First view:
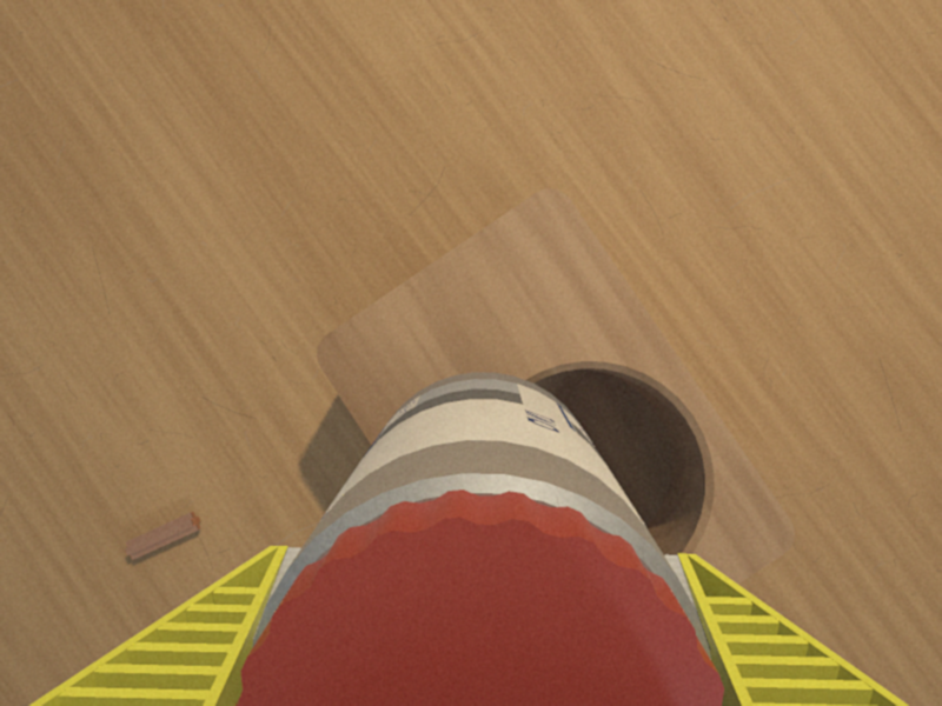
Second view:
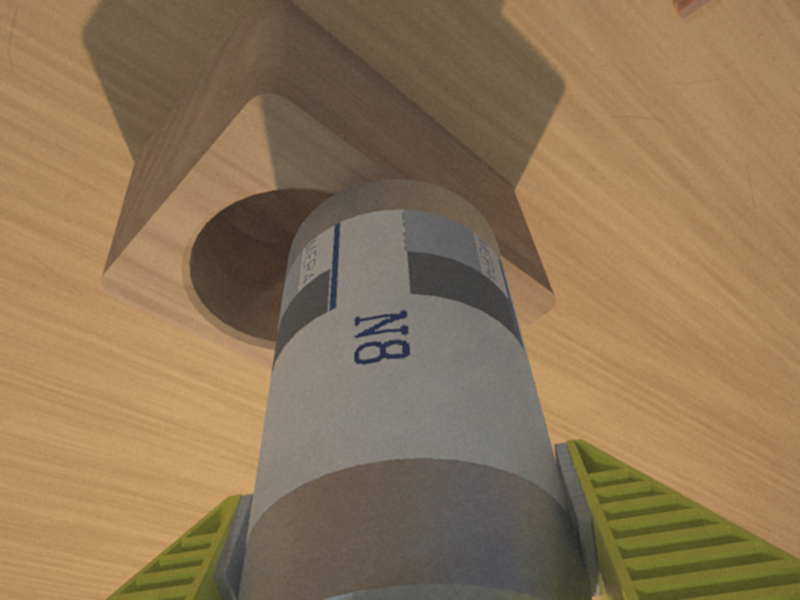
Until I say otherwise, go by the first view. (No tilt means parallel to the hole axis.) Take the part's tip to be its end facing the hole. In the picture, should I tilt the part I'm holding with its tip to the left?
No

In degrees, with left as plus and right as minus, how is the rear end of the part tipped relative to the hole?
-3°

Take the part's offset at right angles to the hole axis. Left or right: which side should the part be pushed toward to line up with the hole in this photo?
right

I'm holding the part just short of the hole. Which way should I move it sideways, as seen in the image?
Right.

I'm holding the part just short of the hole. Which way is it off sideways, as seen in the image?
Left.

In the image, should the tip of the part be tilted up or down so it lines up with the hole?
down
